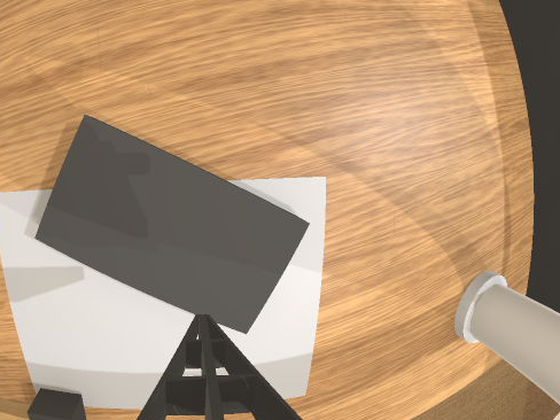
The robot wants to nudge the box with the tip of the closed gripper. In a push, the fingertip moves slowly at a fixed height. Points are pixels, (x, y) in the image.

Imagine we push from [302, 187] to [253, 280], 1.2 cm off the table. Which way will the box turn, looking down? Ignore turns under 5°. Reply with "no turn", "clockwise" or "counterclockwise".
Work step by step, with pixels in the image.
In the image, it goes mostly down.
The center of mass is at [170, 229].
The push's line passes right of the center of mass.
Pushing down, right of the center of mass, turns it clockwise.
Answer: clockwise
